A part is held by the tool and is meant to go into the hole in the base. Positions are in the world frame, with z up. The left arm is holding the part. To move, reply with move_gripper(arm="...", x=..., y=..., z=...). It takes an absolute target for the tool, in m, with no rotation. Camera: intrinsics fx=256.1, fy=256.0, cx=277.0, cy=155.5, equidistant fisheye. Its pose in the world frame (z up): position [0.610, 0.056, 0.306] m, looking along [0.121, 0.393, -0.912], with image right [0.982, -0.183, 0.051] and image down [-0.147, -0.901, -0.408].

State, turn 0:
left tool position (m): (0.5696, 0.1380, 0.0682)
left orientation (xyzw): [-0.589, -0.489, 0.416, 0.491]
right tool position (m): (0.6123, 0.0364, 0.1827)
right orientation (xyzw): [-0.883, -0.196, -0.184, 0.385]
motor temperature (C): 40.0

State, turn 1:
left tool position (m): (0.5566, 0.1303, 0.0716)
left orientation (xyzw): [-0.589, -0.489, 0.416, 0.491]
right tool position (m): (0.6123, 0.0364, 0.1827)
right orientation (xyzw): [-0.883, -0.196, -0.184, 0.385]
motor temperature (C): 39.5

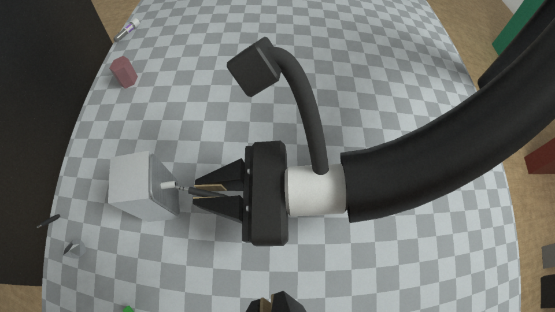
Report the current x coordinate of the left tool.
0.5566

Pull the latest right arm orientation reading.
[-0.883, -0.196, -0.184, 0.385]
